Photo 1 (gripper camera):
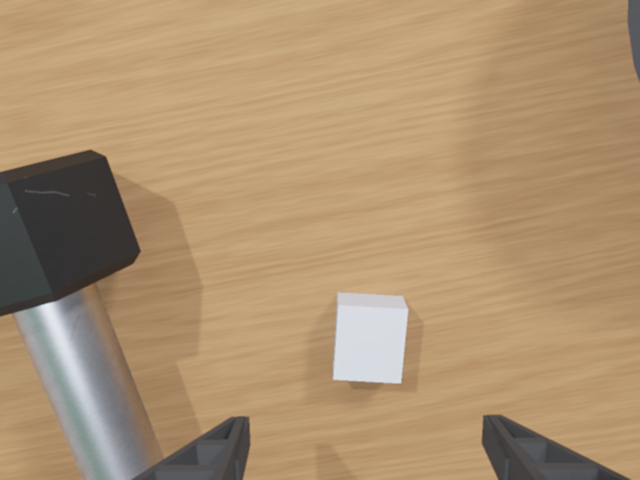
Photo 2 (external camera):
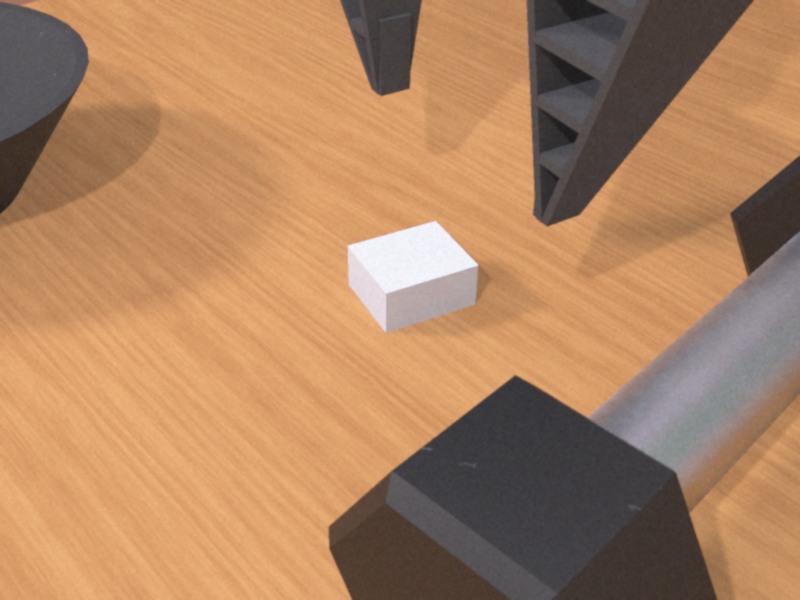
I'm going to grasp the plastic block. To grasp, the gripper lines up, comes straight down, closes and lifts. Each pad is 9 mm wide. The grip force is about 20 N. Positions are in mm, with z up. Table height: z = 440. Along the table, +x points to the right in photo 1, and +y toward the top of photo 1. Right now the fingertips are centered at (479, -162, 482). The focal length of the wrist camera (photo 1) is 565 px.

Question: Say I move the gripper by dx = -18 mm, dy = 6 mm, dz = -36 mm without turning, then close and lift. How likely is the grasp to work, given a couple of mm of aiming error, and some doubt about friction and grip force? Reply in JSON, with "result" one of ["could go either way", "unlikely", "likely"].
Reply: {"result": "could go either way"}

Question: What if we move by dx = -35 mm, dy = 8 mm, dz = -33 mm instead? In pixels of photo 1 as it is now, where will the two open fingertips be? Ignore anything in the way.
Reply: (155, 353) and (349, 352)

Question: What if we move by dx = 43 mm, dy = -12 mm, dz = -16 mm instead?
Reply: (397, 437) and (606, 435)

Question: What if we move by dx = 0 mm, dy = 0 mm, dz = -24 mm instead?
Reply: (260, 387) and (461, 386)

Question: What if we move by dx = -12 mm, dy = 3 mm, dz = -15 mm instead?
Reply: (216, 393) and (429, 391)
